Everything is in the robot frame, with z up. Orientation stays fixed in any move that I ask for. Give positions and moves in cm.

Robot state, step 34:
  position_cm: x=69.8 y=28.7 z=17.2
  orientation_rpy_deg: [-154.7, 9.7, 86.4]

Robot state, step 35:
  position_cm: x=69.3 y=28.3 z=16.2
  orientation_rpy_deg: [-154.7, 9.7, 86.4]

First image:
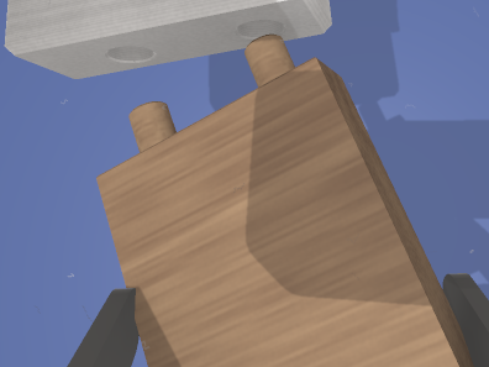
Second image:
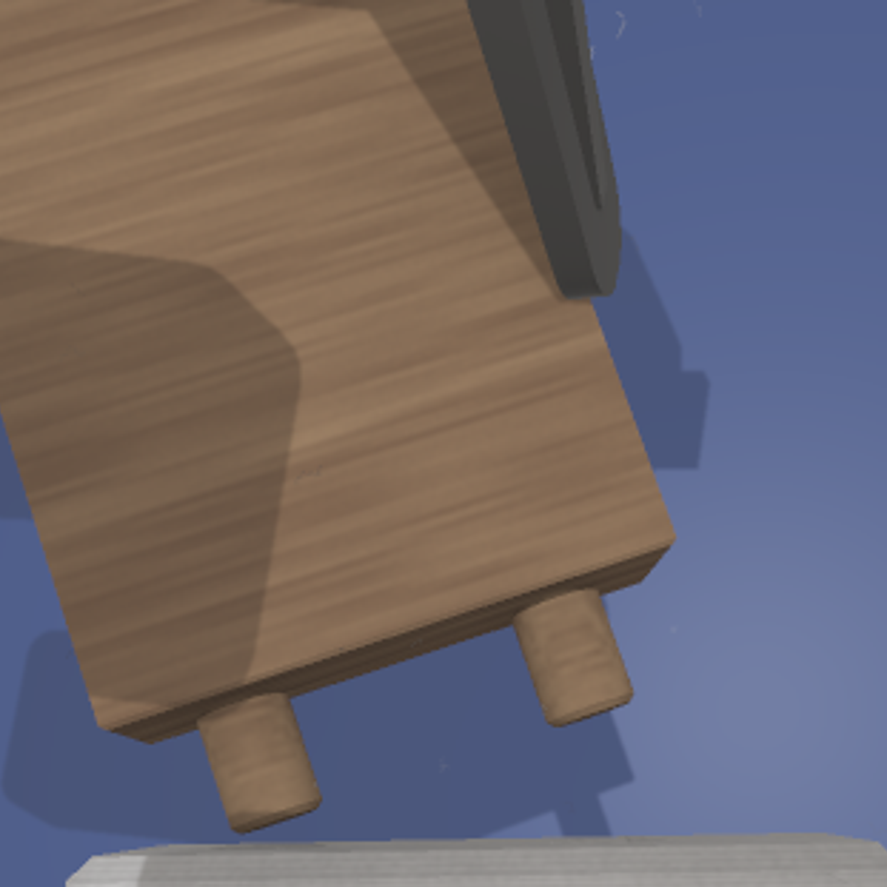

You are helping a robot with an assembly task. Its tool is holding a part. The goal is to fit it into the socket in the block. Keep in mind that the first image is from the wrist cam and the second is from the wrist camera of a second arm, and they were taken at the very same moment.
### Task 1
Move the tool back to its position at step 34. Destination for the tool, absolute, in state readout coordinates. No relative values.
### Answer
x=69.8 y=28.7 z=17.2
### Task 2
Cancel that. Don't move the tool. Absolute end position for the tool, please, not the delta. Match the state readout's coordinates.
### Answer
x=69.3 y=28.3 z=16.2
